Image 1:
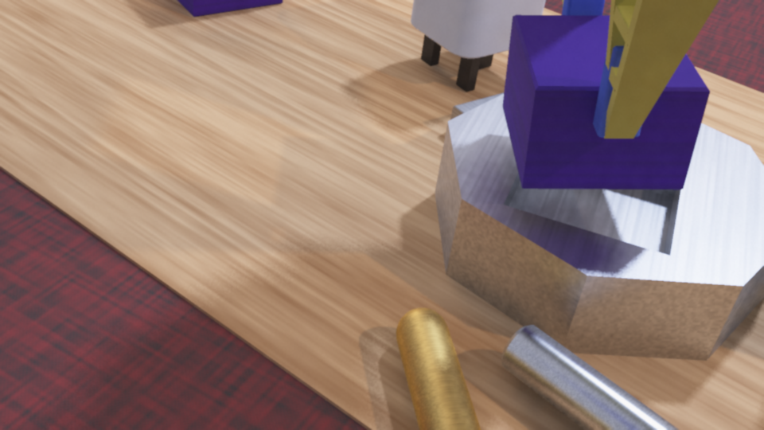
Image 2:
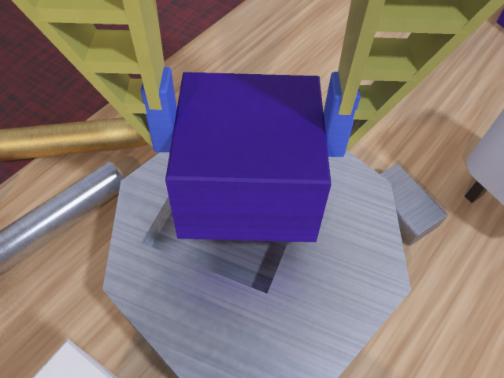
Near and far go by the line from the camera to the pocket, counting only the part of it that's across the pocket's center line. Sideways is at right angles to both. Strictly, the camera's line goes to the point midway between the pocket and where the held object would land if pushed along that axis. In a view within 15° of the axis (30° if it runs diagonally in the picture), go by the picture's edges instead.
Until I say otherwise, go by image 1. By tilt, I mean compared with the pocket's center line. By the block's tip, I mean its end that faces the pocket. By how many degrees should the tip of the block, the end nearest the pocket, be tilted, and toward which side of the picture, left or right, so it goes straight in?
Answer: 5° to the left
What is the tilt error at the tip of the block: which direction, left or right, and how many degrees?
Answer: Right, 5°
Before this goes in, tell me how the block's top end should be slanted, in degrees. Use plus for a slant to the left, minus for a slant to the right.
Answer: -5°
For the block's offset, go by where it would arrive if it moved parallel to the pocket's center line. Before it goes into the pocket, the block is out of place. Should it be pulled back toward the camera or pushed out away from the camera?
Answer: Pulled back
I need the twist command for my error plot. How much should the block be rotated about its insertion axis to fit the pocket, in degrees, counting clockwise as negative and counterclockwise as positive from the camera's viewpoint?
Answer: -21°
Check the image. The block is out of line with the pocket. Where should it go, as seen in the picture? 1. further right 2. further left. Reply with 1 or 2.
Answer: 1
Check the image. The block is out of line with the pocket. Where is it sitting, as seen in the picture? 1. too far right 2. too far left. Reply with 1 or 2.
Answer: 2
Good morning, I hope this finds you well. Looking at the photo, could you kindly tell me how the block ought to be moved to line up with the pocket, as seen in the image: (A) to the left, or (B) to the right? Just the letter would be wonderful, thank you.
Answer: B
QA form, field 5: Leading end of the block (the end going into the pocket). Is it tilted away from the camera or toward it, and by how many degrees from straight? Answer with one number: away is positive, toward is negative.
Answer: 2°
